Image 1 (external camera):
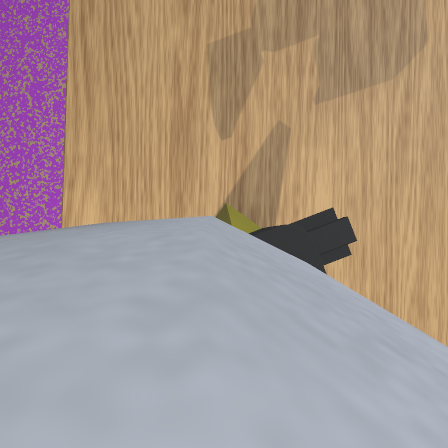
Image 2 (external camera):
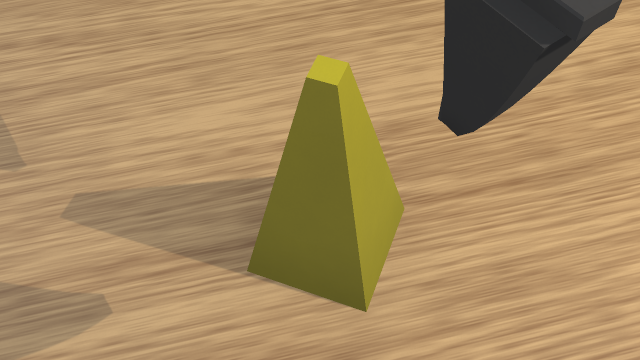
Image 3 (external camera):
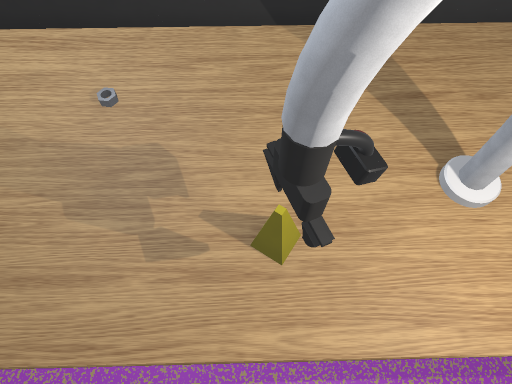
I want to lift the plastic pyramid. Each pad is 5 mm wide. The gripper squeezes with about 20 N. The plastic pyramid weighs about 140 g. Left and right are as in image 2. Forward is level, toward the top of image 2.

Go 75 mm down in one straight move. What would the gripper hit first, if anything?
The plastic pyramid
